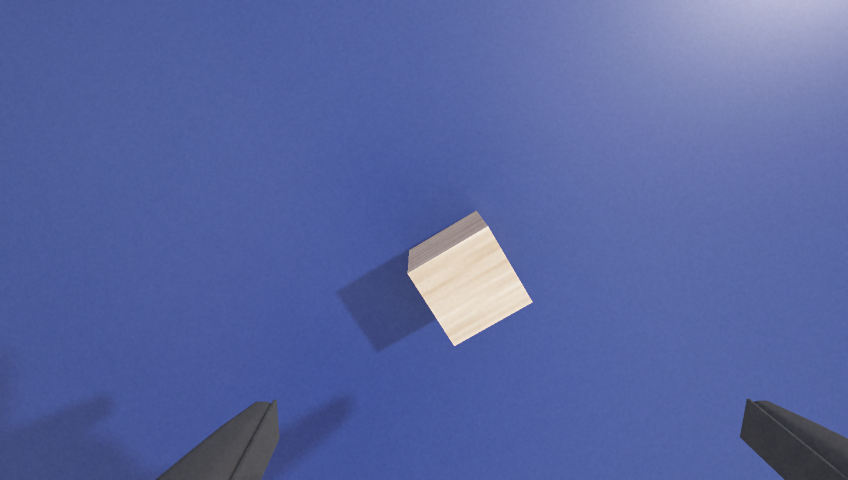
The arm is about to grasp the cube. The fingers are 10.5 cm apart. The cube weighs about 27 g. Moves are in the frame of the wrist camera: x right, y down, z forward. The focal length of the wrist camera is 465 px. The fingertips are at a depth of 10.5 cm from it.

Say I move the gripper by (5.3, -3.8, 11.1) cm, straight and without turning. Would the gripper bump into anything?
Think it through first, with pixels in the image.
Path of the gripper's tip: (512, 418) to (581, 243)
Height above the table: 11.4 cm to -0.2 cm
After 8.8 cm, a finger hits the cube at (432, 287).
Answer: Yes
